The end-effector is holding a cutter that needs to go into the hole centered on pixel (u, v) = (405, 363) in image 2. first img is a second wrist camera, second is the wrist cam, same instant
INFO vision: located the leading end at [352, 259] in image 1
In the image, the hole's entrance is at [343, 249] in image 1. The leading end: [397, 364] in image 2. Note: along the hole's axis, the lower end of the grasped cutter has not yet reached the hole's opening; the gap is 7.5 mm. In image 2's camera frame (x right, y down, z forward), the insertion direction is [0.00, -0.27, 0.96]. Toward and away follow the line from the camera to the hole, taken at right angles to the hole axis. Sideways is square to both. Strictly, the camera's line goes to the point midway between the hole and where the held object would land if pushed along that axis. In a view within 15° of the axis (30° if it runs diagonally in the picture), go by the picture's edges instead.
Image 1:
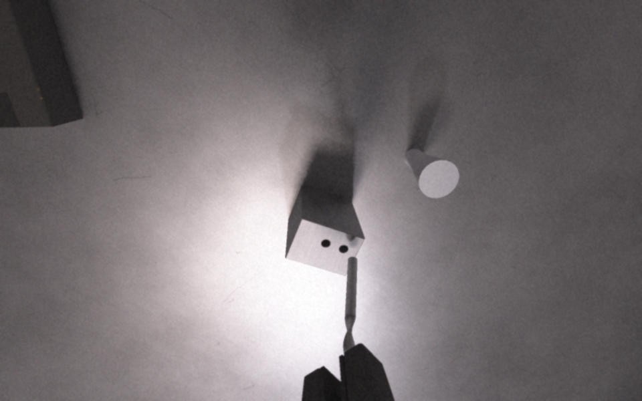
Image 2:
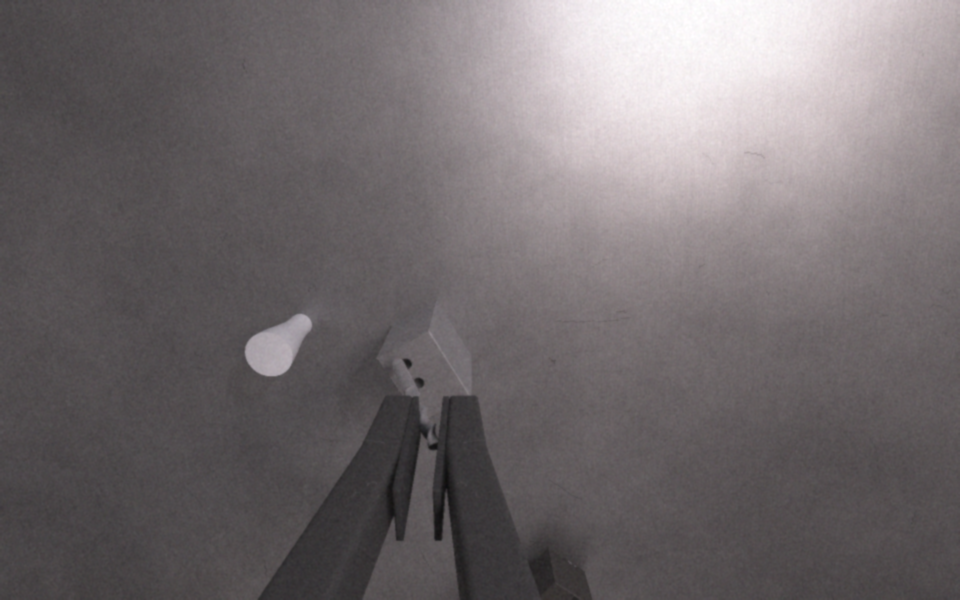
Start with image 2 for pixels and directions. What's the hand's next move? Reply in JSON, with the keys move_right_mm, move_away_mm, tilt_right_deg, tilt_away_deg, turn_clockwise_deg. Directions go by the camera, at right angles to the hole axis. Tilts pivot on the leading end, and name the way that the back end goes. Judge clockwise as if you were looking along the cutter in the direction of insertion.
{"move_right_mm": 3.1, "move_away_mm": 2.4, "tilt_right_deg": -14, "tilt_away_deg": 12, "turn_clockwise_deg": 0}
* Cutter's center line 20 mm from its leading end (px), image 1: [351, 292]
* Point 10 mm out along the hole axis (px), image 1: [346, 260]
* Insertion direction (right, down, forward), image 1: [-0.05, -0.40, 0.92]
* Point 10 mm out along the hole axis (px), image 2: [402, 374]
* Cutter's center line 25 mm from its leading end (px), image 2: [407, 385]
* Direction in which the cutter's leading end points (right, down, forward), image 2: [-0.29, -0.16, 0.94]
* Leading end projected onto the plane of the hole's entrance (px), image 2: [400, 356]
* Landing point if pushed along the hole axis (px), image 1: [350, 250]
